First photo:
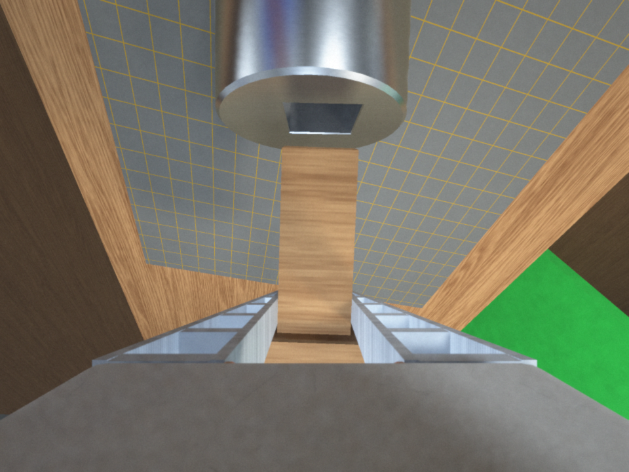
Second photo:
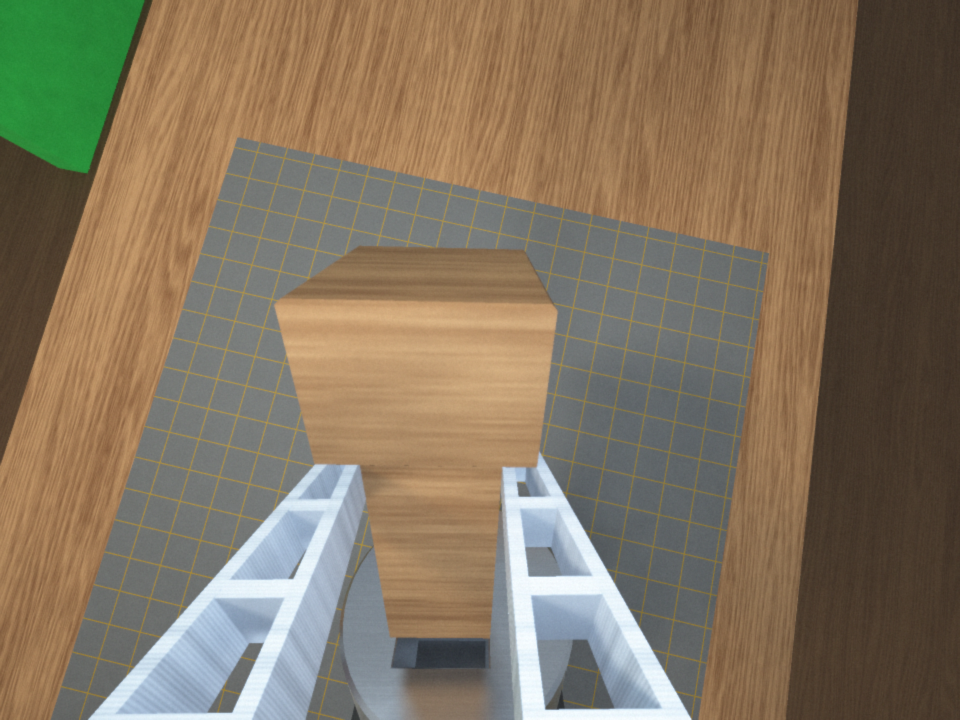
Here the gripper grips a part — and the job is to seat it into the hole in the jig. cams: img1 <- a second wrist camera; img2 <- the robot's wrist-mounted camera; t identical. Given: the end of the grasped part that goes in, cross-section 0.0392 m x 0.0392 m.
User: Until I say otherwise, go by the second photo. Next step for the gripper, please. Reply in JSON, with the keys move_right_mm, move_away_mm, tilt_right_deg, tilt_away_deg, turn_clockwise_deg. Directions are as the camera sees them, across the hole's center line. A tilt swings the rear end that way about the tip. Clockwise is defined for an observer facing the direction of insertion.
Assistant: {"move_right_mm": -0.5, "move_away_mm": 0.1, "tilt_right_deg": -1, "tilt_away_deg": 0, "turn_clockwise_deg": 0}
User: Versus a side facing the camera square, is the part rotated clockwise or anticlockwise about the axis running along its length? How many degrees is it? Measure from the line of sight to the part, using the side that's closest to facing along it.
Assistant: Clockwise, 6.9°
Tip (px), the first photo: [319, 156]
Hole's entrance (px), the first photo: [321, 120]
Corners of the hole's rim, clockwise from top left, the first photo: [282, 103], [362, 104], [350, 134], [290, 132]
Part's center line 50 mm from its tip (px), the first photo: [316, 241]
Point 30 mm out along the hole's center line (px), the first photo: [320, 172]
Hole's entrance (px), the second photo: [444, 614]
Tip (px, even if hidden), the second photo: [444, 588]
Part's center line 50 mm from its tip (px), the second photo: [441, 510]
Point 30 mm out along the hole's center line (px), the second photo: [442, 575]
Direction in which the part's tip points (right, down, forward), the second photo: [-0.02, 0.88, 0.47]
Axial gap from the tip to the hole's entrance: 21 mm
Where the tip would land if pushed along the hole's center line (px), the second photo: [445, 614]
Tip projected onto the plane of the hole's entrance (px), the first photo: [320, 120]
